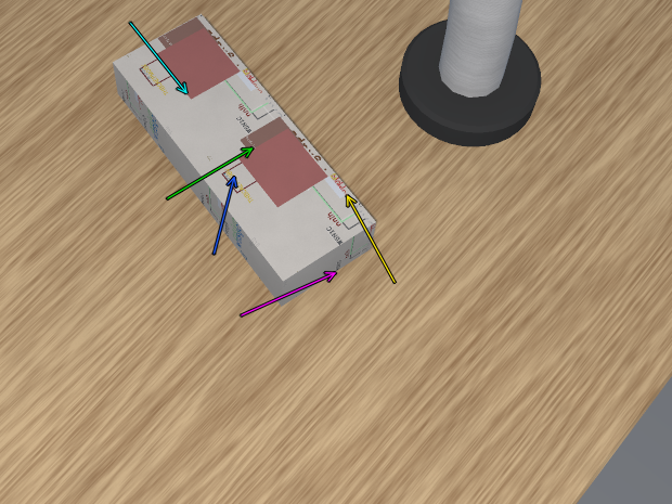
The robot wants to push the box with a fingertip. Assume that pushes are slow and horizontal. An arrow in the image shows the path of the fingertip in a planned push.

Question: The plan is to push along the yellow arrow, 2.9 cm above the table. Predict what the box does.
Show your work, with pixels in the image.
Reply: The push goes from [394, 282] to [347, 196].
In the image, it goes mostly up.
The center of mass is at [239, 154]. Projected to the push's height, it's at [239, 144].
The push's line passes right of the center of mass.
Pushing up, right of the center of mass, turns it counterclockwise.
Answer: It slides, and turns counterclockwise by about 5° (seen from above).
